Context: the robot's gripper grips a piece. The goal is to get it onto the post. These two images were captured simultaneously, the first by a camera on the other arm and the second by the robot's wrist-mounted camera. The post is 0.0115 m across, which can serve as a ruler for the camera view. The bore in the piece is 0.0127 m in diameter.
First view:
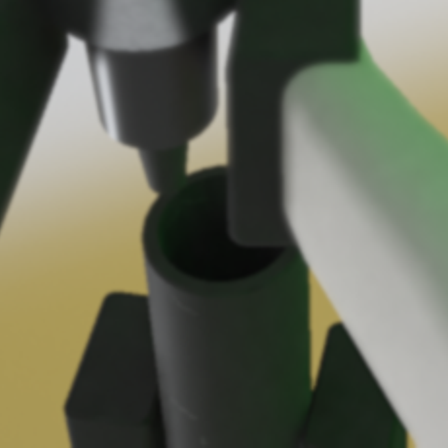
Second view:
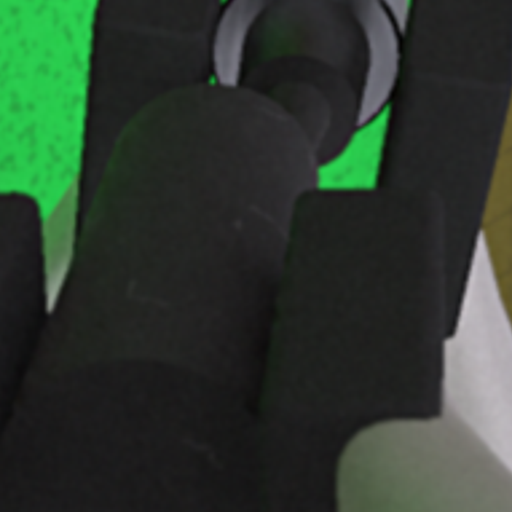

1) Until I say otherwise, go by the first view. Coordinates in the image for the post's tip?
(166, 180)
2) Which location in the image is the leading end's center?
(225, 226)
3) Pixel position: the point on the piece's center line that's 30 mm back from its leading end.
(238, 404)
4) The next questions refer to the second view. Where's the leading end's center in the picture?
(215, 179)
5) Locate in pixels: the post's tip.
(287, 157)
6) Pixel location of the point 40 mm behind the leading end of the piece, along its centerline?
(150, 428)
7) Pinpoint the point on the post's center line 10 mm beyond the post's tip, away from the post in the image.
(278, 205)
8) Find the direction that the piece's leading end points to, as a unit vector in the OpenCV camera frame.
[-0.08, -0.33, 0.94]
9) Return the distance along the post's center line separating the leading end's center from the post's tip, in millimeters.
6.8 mm
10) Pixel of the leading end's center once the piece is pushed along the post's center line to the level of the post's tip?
(223, 147)
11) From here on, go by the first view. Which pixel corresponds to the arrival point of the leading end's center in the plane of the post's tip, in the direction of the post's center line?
(222, 179)
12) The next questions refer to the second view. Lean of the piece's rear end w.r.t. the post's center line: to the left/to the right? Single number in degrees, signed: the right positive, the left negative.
0
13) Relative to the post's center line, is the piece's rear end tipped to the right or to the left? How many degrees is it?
0°
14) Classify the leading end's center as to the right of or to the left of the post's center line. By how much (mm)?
left, 5.0 mm
